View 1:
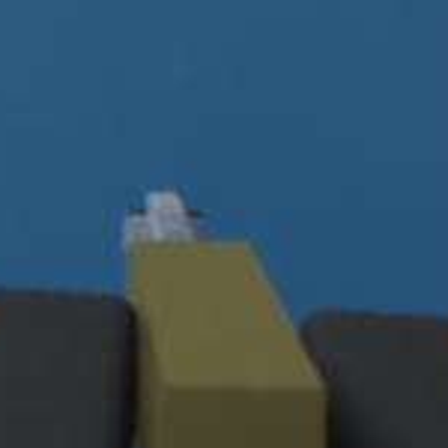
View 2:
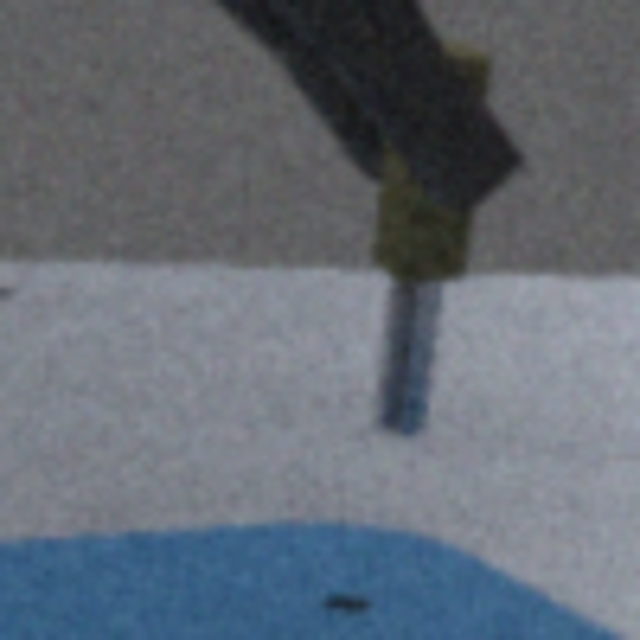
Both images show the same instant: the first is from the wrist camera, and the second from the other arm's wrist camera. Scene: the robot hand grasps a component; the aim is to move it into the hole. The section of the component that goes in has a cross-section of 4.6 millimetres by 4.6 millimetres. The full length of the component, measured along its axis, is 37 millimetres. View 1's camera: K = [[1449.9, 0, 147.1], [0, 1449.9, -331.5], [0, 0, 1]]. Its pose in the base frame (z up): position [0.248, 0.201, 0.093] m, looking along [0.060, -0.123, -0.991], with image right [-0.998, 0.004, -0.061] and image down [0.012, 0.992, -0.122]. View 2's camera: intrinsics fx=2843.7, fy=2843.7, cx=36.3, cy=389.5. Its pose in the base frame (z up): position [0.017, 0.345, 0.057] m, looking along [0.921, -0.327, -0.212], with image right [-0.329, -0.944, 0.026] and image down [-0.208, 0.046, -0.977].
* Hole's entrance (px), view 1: (164, 228)
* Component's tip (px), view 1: (160, 229)
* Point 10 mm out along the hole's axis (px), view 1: (157, 266)
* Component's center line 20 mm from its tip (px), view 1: (195, 334)
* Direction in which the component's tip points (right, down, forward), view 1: [-0.08, 0.12, 0.99]
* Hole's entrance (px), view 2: (346, 604)
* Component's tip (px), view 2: (398, 429)
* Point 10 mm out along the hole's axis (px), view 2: (351, 503)
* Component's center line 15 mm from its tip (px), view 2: (417, 278)
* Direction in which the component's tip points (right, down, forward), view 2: [-0.07, 0.94, 0.34]
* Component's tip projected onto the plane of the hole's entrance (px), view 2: (389, 603)
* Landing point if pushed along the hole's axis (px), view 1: (172, 170)

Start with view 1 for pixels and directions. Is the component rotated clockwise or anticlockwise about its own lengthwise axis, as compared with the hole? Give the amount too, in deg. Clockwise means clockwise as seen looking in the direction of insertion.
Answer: 3° clockwise

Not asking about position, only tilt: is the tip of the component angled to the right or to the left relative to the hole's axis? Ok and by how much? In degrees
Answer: 8° left

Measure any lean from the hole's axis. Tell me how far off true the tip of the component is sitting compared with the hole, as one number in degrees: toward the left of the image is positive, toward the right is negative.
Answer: 8°

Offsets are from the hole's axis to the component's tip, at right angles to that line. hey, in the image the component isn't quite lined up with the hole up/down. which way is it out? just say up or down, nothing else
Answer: up

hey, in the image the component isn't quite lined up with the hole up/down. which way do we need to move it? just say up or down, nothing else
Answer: down

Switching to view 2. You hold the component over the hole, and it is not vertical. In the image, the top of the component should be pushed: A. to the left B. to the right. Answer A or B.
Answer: A

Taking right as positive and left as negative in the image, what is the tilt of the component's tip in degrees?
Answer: -3°
